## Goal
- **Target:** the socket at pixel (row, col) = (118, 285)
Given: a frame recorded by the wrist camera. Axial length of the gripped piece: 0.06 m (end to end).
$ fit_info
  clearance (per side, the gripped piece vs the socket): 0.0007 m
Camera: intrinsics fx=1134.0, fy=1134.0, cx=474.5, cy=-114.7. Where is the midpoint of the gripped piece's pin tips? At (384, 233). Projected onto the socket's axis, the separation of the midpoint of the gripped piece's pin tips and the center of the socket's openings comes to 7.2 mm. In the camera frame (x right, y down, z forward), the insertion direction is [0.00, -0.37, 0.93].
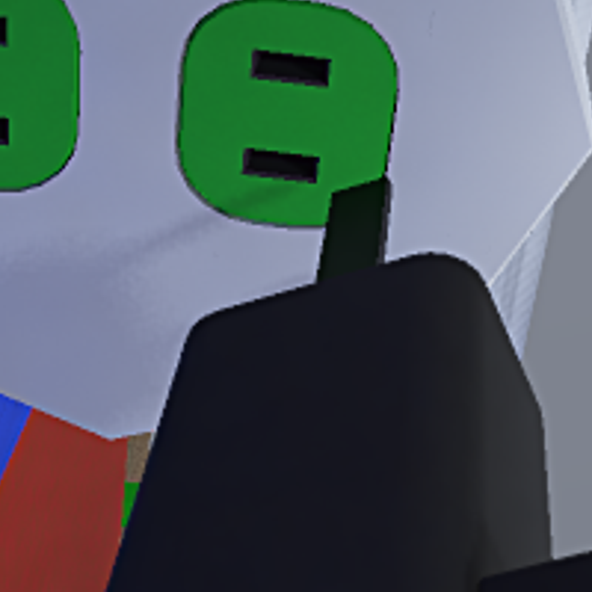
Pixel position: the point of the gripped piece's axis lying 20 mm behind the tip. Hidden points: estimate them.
(367, 377)
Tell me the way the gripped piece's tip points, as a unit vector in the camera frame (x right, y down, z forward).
[0.00, -0.37, 0.93]
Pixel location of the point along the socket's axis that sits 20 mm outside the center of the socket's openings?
(252, 237)
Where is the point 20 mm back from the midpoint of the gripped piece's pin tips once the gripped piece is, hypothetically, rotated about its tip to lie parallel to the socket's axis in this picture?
(367, 377)
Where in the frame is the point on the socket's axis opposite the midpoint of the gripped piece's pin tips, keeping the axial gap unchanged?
(274, 156)
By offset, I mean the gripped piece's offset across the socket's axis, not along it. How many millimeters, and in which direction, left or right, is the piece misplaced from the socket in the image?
12.9 mm, right
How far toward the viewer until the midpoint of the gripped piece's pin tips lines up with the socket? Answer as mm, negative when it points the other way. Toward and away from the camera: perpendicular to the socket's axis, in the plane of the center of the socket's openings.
7.5
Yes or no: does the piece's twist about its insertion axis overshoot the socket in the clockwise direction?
No
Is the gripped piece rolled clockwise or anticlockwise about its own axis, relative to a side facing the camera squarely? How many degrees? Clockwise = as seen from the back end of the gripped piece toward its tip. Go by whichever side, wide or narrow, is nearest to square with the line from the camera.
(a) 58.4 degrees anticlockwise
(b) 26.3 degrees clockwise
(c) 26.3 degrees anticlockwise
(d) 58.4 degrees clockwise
c
